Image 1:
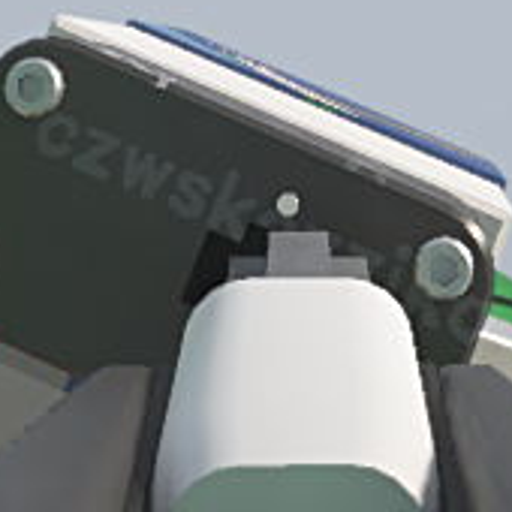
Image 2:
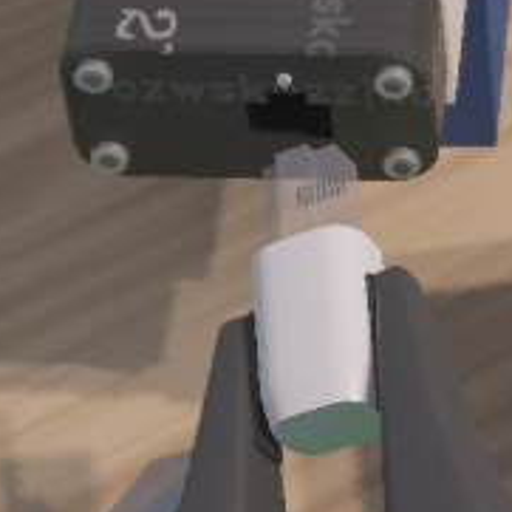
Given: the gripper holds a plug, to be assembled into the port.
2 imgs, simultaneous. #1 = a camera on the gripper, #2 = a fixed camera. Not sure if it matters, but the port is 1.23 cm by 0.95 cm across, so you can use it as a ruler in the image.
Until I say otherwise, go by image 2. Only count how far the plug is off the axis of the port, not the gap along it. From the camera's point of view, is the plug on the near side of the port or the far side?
The near side.

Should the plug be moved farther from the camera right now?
Yes

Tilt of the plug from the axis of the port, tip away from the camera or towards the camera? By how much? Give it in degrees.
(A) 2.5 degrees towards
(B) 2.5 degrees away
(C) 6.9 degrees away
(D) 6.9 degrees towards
D

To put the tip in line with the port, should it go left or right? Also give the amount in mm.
3.8 mm left

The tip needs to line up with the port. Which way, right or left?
Left

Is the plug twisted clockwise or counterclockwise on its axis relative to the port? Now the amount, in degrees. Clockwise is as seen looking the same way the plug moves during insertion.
21.9 degrees counterclockwise

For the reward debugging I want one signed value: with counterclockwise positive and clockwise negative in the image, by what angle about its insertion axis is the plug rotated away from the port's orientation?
21.9°

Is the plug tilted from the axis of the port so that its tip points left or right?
Left
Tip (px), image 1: [298, 295]
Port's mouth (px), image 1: [252, 292]
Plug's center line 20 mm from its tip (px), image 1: [297, 397]
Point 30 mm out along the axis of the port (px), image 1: [199, 354]
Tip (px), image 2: [309, 166]
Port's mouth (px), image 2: [289, 120]
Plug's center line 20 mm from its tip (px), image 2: [319, 287]
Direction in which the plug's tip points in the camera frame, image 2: [-0.12, -0.81, 0.57]
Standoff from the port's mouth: 11.9 mm
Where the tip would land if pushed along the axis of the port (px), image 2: [318, 104]
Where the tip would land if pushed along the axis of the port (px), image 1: [310, 275]
